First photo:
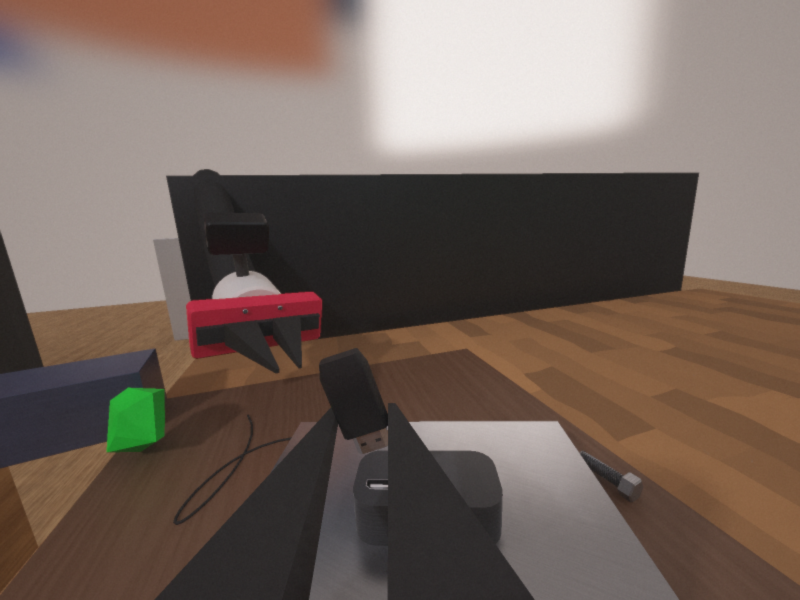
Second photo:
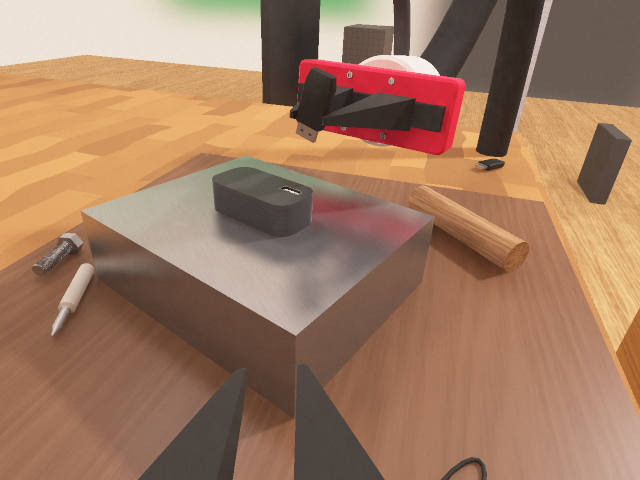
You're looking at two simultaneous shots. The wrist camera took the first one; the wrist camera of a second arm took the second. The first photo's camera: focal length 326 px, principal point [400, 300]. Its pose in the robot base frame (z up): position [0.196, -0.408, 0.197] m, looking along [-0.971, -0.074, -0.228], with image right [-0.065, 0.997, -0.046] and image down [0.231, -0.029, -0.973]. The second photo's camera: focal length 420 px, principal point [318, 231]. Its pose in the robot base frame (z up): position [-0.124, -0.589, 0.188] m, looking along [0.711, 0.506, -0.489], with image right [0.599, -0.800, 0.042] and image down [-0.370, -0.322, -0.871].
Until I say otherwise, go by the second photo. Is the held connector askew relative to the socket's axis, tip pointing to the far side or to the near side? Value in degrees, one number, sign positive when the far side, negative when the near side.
10

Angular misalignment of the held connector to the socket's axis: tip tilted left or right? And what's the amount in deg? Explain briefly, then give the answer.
Tip at [306, 137]
30 mm back along its center line: [318, 92]
If it were straight, that would be at [307, 88]
The difference has a component of 11.1 px right
At about 1.69 px/mm, that's 11.1 / 1.69 = 6.6 mm
Its rear end leans asin(6.6 / 30) = 13° that way, so its tip points left
Answer: 13° left

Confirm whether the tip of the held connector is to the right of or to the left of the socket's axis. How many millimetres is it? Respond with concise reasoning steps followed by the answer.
Tip at [306, 137], socket at [291, 190]
Gap along the axis ≈ 31.3 mm
Pushed straight in, it lands at [304, 183]
Its miss has a component of 13.3 px right
Scale that way ≈ 1.53 px/mm
Offset = 13.3 / 1.53 = 8.7 mm
Answer: 8.7 mm right

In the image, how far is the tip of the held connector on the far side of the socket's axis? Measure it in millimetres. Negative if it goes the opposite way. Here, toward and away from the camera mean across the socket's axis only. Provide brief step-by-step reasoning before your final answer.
The second photo: tip at [306, 137], socket at [291, 190]
The first photo: tip at [374, 447], socket at [382, 484]
Let g be the gap along the axis, d the offset away from the second photo's camera, and s the offset to the right in the second photo
s ≈ 8.7 mm
In the second photo it looks 33.3 mm out along the axis: 0.92 g + 0.4 d - 0.01 s = 33.3
In the first photo it looks 13.4 mm out along the axis: 0.74 g - 0.59 d - 0.33 s = 13.4
Solving: g = 31.2 mm, d = 11.6 mm
Answer: 11.6

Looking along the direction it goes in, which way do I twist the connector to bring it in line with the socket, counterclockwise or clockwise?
Twist it 6° clockwise.

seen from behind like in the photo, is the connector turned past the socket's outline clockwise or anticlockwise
anticlockwise

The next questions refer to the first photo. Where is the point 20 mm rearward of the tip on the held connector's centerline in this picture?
[357, 405]

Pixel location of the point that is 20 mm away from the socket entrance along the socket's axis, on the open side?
[379, 447]

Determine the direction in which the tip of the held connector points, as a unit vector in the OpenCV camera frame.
[0.32, 0.93, 0.21]

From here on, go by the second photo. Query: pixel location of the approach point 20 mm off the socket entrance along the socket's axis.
[291, 160]

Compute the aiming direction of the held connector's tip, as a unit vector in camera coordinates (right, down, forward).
[-0.26, 0.75, 0.60]

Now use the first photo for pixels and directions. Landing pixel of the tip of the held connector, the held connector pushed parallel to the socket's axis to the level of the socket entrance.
[379, 510]
